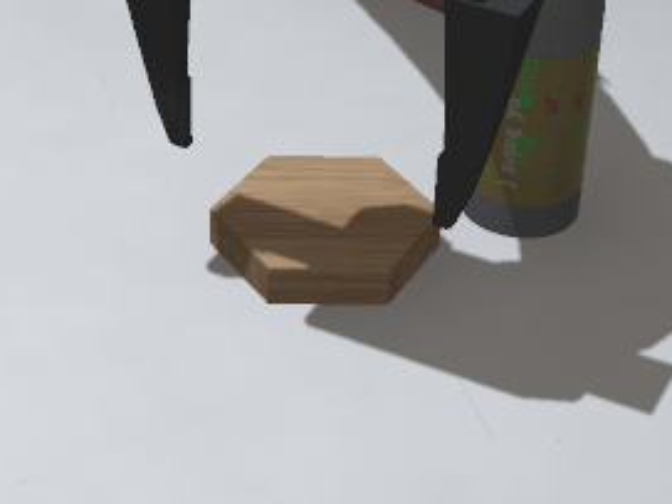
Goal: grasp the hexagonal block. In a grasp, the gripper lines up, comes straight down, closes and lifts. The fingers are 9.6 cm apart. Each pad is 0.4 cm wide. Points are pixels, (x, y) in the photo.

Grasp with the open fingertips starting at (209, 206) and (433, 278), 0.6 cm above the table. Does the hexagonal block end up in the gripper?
Yes.
